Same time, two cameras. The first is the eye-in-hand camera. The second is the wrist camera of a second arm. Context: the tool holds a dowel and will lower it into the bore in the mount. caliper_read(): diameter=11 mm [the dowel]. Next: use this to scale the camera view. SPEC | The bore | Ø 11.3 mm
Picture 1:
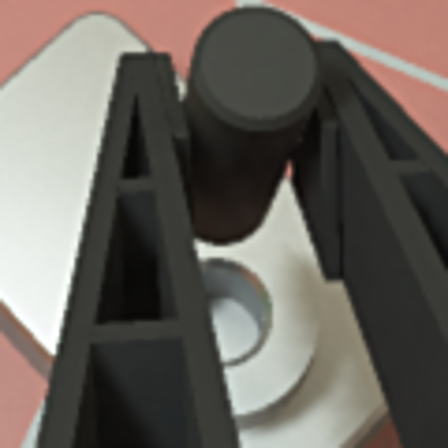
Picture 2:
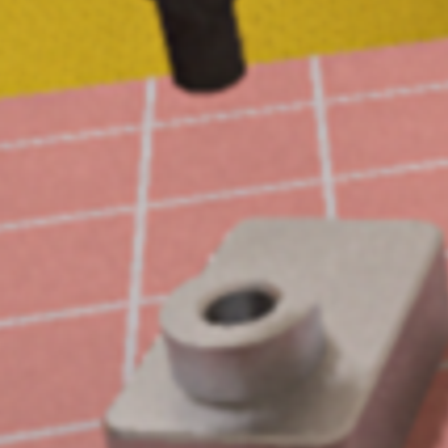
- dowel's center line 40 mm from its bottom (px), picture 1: (258, 65)
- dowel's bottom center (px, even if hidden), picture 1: (217, 195)
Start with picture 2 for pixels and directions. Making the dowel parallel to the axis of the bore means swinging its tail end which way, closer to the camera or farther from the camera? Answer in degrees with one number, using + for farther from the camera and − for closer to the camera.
4
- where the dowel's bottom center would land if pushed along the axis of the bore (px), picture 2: (251, 295)
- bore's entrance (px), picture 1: (217, 312)
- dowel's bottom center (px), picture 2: (211, 79)
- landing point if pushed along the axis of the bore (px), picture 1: (212, 291)
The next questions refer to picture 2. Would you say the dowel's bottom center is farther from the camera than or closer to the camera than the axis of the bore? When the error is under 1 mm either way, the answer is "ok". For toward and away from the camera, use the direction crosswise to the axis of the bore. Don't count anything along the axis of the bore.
farther
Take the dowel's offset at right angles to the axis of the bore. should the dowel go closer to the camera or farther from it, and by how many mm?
closer to the camera, 1 mm
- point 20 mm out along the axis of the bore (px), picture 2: (217, 190)
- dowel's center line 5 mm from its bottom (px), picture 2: (204, 49)
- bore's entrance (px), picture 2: (239, 302)
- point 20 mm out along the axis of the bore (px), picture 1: (221, 266)
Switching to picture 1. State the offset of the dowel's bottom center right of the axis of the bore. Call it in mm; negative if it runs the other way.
-1
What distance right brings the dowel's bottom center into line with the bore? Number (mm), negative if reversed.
1
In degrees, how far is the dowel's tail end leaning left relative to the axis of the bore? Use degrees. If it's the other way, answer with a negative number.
-4
